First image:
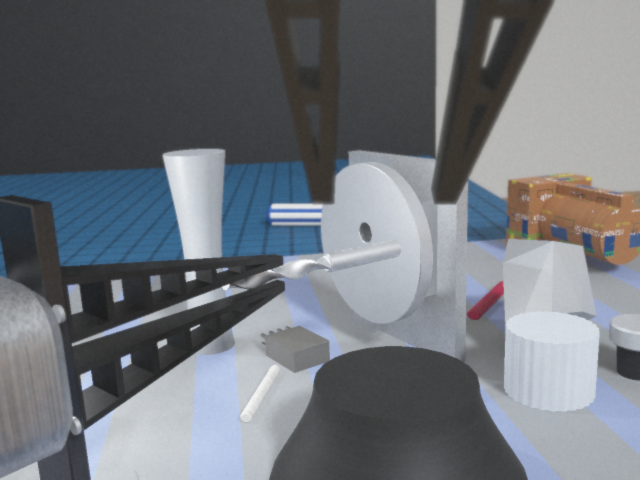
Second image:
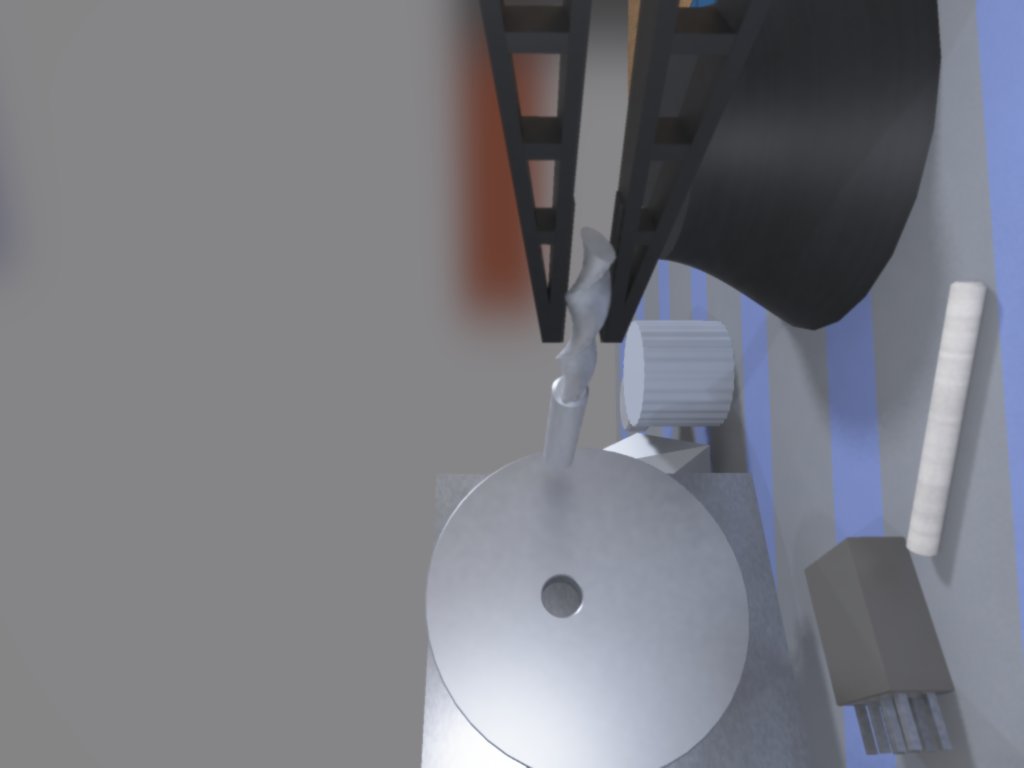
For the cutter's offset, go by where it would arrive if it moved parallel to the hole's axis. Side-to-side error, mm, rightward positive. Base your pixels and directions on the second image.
-9.0 mm
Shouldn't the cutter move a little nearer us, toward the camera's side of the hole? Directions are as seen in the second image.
Yes
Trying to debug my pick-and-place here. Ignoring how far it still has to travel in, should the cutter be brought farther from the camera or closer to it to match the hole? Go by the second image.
Closer
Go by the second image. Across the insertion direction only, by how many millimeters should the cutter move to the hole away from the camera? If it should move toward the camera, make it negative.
-32.5 mm
